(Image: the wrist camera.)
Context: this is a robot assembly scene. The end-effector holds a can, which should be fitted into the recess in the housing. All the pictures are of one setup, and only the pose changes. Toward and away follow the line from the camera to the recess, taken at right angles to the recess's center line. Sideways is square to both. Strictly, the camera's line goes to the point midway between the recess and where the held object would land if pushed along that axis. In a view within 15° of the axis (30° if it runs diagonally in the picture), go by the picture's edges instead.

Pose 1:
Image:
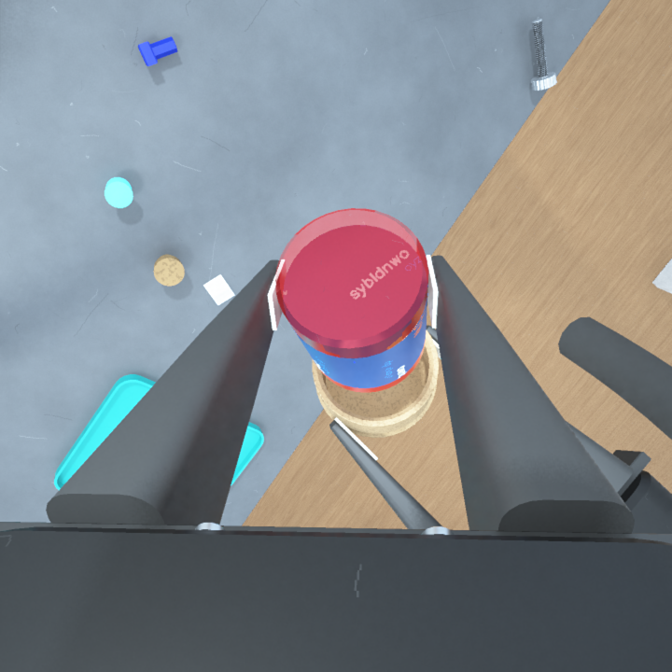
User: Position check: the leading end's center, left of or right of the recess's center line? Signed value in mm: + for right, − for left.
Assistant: -2

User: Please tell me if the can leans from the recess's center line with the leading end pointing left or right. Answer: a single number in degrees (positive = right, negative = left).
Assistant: 3.3

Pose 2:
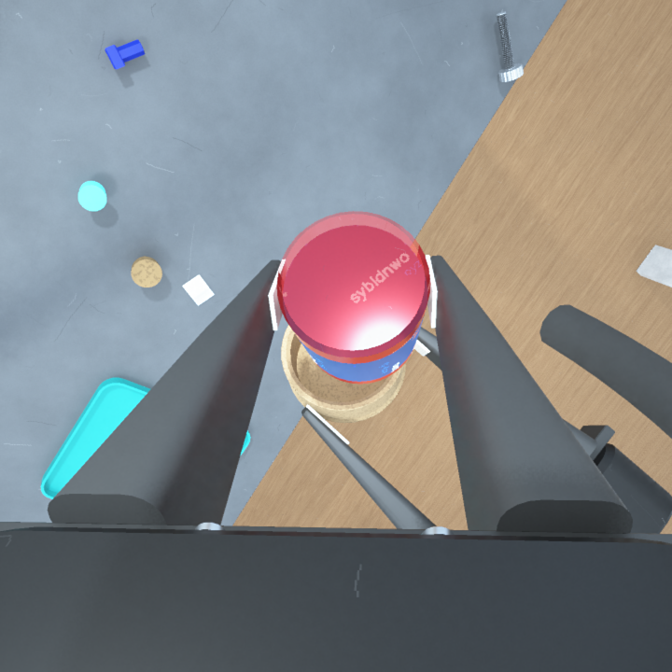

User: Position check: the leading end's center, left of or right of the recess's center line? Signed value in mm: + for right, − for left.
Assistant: 10

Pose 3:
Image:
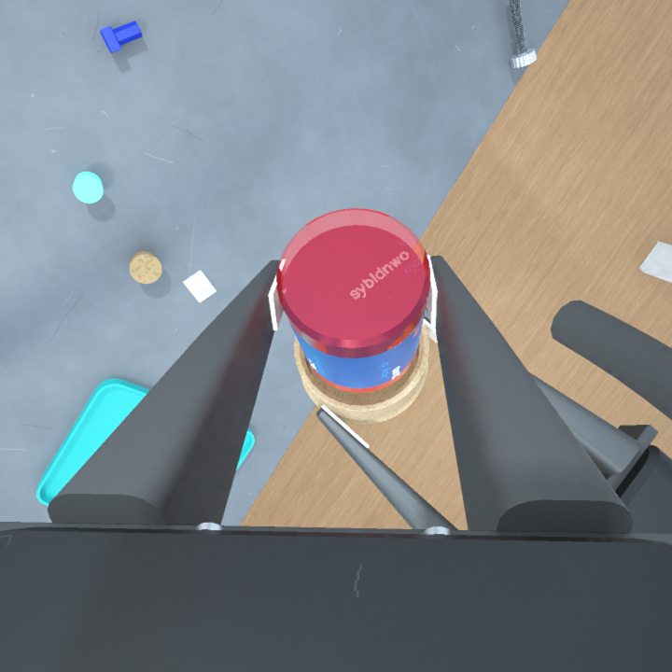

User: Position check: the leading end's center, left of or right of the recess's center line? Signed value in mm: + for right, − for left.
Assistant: 0

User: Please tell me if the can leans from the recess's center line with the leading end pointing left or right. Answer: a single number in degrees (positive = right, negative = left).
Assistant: -0.2

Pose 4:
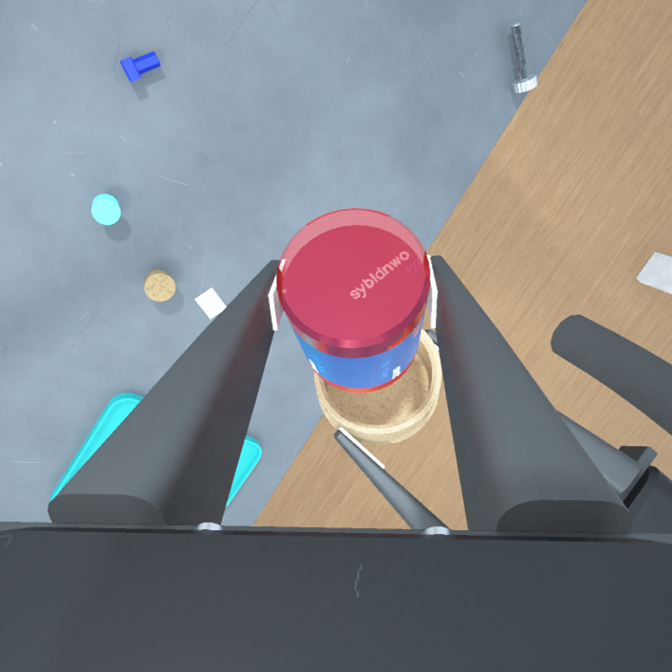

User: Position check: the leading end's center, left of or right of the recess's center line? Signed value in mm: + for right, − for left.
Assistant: -7

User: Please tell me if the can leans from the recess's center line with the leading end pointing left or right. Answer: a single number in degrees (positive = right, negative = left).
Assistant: 0.3

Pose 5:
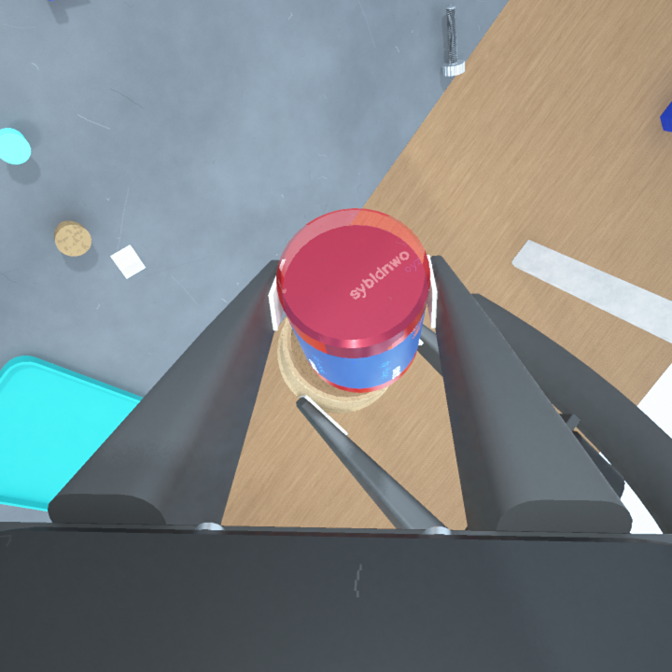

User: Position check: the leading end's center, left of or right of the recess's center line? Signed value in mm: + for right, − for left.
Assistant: 6

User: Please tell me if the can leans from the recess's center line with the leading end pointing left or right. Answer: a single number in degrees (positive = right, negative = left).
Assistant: 12.6

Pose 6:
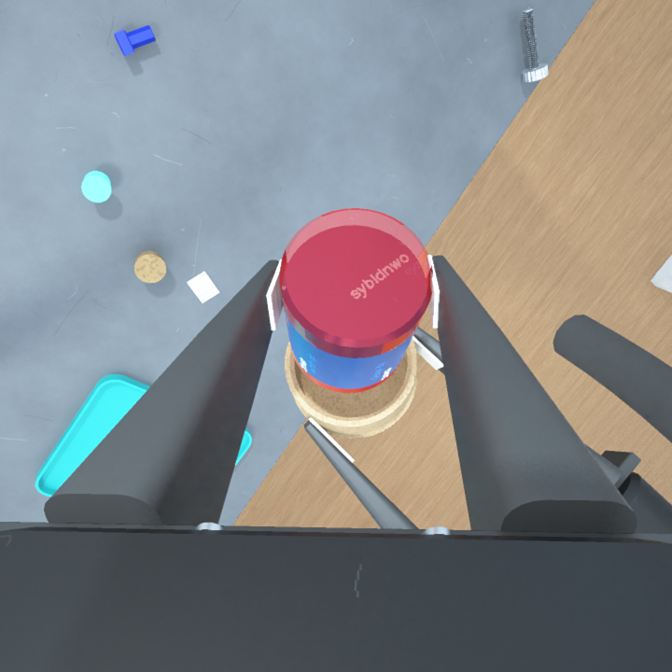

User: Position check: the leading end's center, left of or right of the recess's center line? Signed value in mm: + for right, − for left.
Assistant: 1

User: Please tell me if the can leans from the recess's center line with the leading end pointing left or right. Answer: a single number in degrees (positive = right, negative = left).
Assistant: -6.5

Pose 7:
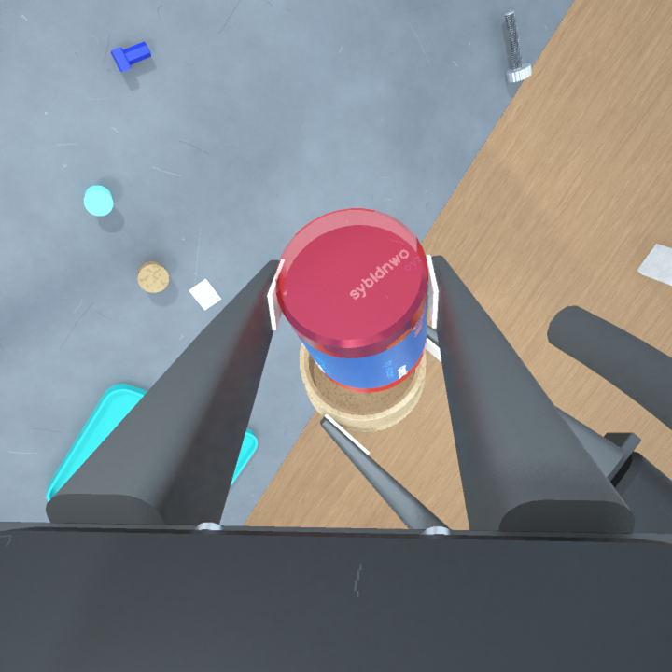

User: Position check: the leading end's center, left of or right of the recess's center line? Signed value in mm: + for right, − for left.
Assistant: 4

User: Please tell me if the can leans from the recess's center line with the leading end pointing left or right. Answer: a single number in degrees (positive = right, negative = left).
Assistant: 3.9
